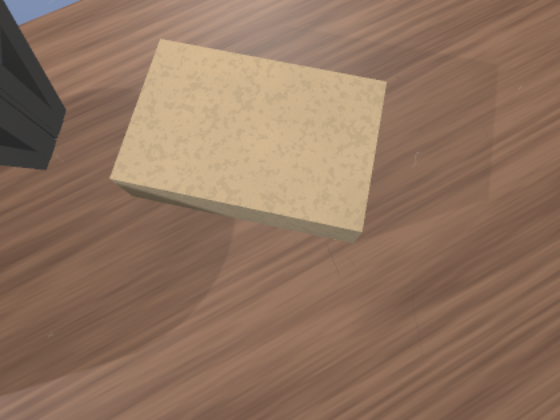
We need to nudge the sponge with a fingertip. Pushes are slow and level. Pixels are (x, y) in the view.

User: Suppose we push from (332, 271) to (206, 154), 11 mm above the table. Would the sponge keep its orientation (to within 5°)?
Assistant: No.
